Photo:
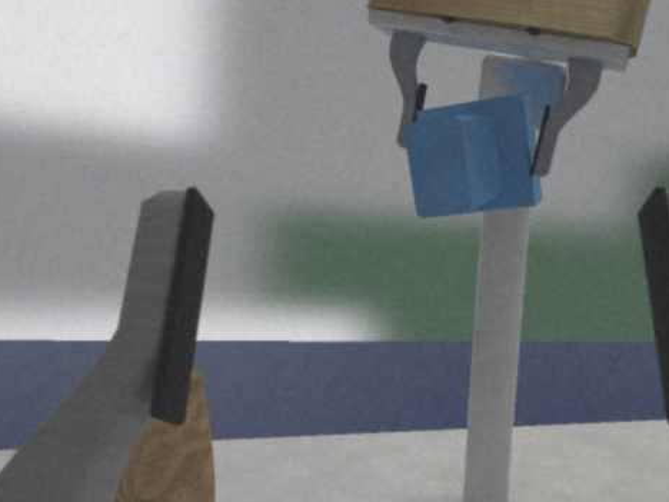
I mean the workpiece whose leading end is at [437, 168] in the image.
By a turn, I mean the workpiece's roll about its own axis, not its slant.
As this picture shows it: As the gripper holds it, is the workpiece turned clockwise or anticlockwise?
anticlockwise
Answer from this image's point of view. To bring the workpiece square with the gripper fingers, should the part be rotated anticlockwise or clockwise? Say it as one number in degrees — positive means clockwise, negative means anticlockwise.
19
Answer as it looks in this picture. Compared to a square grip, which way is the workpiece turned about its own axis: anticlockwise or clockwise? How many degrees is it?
anticlockwise, 19°
